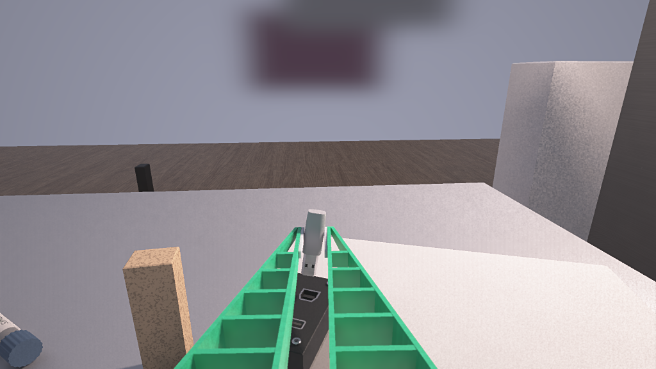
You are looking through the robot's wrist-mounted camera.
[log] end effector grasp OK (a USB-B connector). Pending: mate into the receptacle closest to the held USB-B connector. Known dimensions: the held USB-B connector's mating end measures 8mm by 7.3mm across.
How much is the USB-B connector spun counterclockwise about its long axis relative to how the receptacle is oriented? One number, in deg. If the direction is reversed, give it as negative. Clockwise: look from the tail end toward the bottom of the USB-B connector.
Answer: 20
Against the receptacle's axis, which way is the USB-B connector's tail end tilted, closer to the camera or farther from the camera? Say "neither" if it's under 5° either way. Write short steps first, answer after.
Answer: If it were straight, the USB-B connector would be seen about 58° from end-on
It's seen about 68° from end-on
Its tail end leans 68 - 58 = 10° farther from the camera, so its bottom points closer to the camera
Answer: farther
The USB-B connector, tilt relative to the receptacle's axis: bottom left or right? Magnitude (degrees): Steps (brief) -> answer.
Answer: Bottom at (308, 273)
30 mm back along its center line: (316, 219)
If it were straight, that would be at (307, 222)
The difference has a component of 8.7 px right
At about 1.93 px/mm, that's 8.7 / 1.93 = 4.5 mm
Its tail end leans asin(4.5 / 30) = 9° that way, so its bottom points left
Answer: left, 9°
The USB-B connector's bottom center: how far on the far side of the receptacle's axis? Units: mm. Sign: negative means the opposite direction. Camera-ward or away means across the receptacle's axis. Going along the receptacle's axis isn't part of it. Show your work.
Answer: Bottom at (308, 273), receptacle at (308, 295)
Gap along the axis ≈ 13.7 mm
Pushed straight in, it lands at (308, 295)
Its miss has a component of 0.0 px farther from the camera
Scale that way ≈ 1.11 px/mm
Offset = 0.0 / 1.11 = 0.0 mm
Answer: 0.0
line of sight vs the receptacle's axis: 54°
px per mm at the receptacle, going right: 1.8
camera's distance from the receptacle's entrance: 19.9 cm
